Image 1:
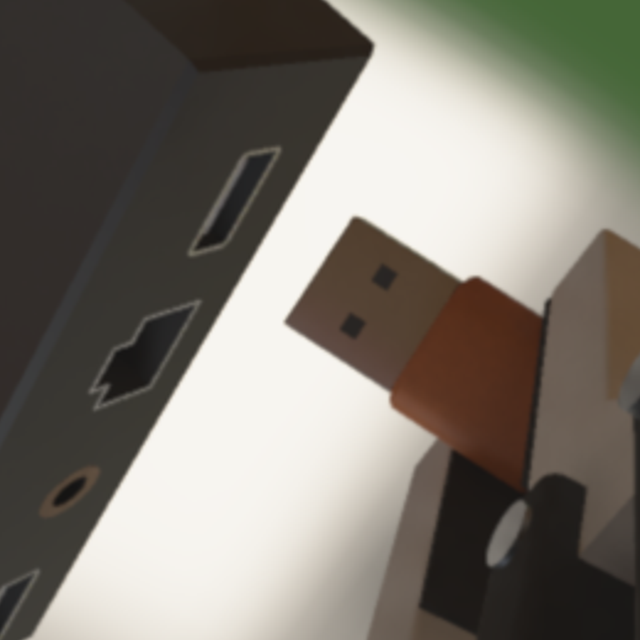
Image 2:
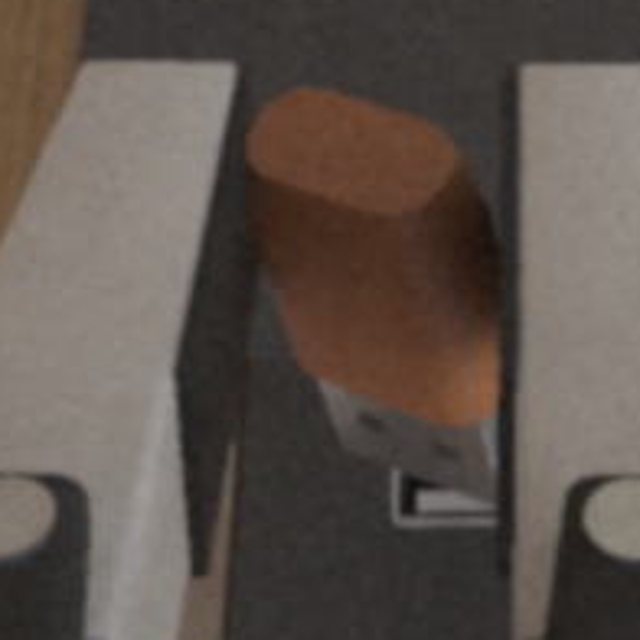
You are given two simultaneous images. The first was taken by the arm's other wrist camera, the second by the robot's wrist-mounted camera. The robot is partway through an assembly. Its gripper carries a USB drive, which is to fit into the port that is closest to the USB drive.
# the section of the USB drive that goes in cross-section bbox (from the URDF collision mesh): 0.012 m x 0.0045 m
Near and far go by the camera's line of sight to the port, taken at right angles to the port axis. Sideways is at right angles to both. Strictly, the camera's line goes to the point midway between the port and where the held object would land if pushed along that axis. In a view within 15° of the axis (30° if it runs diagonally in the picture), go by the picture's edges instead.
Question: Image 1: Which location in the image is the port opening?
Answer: (234, 201)
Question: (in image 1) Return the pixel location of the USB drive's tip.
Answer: (323, 269)
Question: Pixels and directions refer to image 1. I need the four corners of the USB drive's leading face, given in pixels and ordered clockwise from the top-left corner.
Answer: (353, 213), (364, 216), (295, 323), (280, 323)
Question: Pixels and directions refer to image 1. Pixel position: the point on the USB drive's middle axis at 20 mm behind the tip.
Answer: (502, 384)
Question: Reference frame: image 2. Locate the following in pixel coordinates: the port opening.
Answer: (486, 484)
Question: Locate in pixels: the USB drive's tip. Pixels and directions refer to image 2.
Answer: (437, 451)
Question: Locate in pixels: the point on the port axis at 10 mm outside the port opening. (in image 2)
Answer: (478, 438)
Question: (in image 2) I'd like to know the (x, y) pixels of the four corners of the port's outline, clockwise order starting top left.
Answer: (400, 452), (573, 449), (574, 516), (397, 519)
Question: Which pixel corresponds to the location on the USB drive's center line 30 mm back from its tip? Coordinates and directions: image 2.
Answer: (357, 180)
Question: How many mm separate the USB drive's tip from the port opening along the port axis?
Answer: 12.5 mm
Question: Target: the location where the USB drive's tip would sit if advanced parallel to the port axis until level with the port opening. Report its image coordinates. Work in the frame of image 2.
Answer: (451, 508)
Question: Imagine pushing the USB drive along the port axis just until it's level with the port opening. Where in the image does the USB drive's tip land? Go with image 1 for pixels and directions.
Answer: (233, 184)
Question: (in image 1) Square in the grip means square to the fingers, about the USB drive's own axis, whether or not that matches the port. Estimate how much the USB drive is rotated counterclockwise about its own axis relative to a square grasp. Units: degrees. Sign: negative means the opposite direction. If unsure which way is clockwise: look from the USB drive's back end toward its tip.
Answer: -25
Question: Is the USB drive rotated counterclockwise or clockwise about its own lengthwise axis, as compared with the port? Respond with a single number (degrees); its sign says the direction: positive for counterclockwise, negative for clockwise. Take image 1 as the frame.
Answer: -25
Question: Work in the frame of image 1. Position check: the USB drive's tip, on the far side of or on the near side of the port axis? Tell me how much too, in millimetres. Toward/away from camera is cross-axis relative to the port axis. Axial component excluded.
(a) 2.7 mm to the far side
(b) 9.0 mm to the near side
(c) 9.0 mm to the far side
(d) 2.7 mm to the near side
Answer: d
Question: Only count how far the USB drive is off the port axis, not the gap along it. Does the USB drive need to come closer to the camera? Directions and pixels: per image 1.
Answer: No.
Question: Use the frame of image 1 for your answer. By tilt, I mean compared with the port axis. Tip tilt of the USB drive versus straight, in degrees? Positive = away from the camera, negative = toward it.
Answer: -6°
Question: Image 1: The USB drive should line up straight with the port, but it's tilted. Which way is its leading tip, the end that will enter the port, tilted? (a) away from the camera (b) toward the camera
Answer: b
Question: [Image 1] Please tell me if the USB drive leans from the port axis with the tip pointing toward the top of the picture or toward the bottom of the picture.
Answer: down
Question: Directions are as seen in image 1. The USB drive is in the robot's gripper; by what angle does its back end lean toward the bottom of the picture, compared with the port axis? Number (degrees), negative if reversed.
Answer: -10
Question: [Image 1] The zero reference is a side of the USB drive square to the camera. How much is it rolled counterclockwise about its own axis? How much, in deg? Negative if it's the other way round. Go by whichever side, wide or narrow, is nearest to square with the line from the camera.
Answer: 6
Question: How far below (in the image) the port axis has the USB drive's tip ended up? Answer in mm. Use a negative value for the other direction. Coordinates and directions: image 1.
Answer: -1.1
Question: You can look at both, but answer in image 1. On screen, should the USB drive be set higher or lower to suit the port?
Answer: lower
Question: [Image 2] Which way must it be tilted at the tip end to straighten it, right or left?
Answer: left
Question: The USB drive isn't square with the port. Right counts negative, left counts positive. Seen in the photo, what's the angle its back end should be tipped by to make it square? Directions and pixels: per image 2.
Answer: -2°
